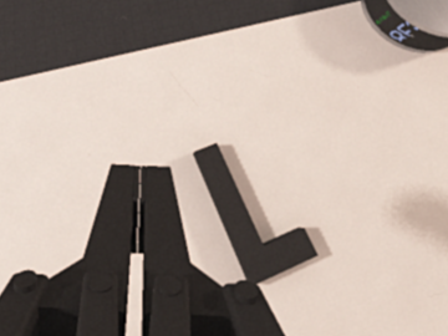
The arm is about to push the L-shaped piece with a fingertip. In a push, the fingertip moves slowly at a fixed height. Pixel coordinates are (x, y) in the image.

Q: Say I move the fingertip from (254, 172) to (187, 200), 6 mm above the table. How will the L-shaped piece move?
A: It slides, and turns counterclockwise by about 50° (seen from above).
